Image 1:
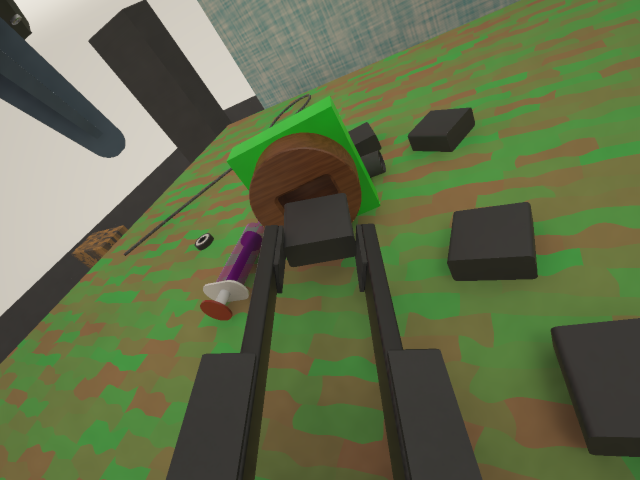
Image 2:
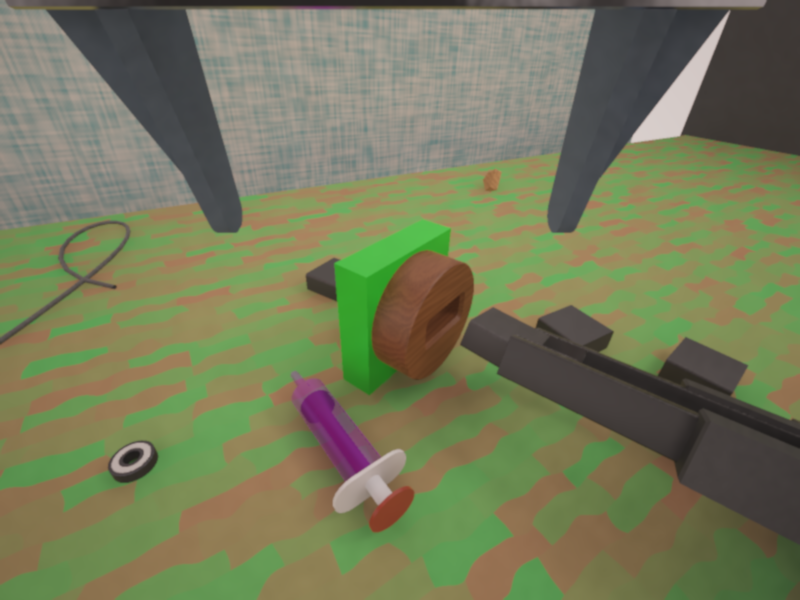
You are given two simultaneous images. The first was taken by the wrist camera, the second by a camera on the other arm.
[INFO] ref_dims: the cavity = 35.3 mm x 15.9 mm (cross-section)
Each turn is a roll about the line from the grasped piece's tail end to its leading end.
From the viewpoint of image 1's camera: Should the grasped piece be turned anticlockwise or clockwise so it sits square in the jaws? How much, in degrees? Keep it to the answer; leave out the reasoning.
10.0° clockwise
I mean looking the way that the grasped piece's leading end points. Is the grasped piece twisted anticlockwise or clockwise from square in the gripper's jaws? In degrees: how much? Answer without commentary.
10.0° anticlockwise
